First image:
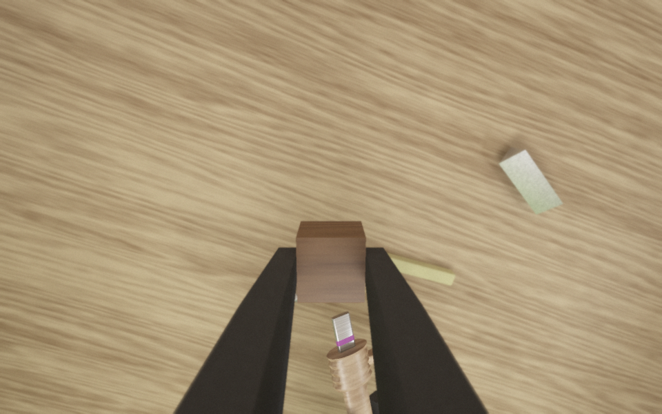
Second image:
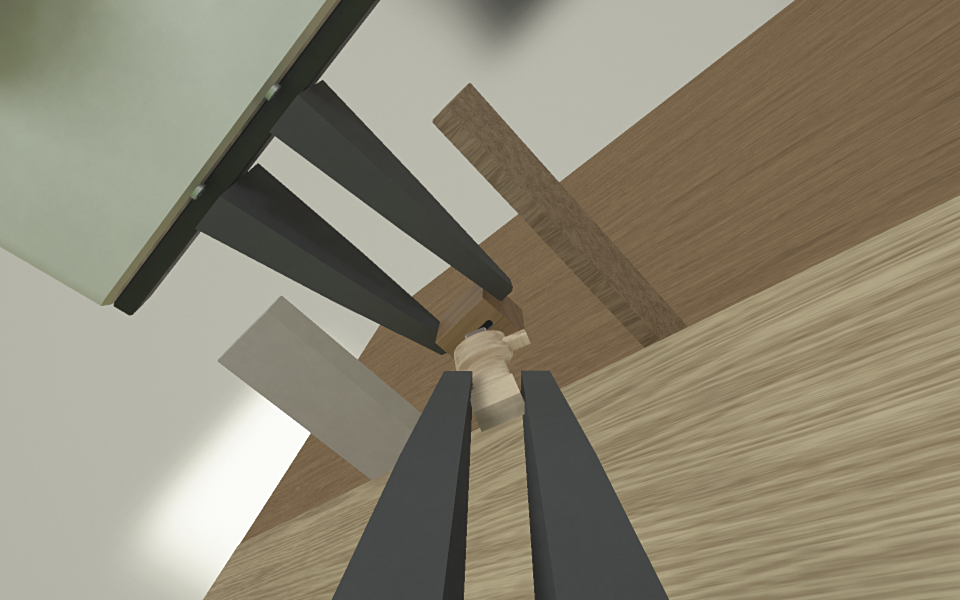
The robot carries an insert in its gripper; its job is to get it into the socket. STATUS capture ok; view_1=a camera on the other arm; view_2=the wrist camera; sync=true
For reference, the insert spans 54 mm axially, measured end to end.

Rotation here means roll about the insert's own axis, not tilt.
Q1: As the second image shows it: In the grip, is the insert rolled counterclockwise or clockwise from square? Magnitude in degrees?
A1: 21 degrees counterclockwise
